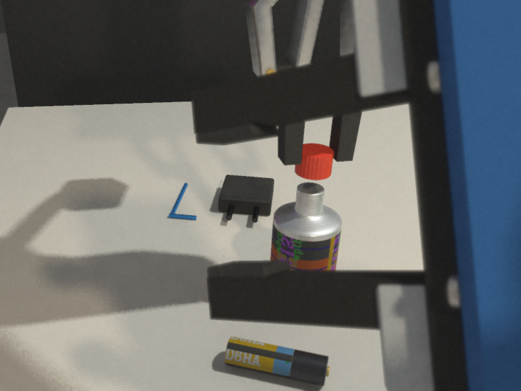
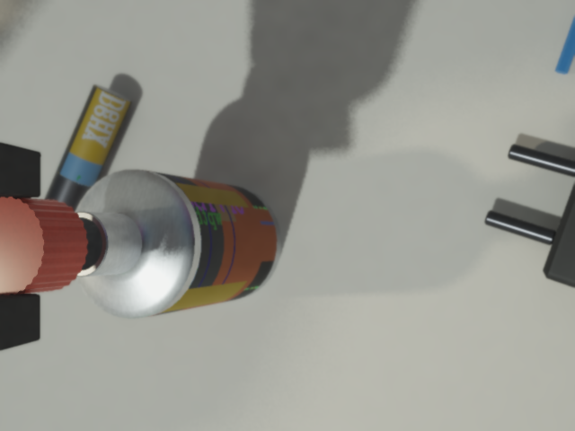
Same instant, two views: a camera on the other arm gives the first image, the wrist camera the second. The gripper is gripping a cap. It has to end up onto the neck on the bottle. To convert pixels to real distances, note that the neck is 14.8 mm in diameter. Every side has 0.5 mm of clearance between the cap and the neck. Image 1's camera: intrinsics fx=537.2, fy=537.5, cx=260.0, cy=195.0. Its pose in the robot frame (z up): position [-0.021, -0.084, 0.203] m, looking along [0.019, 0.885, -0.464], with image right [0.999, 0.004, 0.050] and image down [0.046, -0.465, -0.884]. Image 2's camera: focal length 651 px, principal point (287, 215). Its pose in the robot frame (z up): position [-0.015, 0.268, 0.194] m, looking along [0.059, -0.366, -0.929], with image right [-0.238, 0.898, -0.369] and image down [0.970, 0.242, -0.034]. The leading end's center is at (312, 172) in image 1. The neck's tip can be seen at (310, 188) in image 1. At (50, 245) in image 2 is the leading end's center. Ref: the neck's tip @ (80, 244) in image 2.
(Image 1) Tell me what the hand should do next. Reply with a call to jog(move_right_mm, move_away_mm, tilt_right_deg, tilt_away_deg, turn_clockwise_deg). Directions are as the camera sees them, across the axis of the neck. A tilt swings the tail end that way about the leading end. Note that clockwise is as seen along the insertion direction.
jog(-0.2, -0.1, 0, 0, 0)
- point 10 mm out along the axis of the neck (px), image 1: (312, 171)
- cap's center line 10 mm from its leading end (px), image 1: (314, 154)
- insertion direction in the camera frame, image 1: [-0.05, 0.88, 0.46]
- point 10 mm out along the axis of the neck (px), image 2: (48, 244)
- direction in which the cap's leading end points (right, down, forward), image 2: [0.37, 0.03, 0.93]
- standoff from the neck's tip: 9.4 mm
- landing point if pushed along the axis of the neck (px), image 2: (80, 245)
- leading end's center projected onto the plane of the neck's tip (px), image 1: (311, 188)
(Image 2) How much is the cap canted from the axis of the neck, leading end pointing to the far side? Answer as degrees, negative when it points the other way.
0
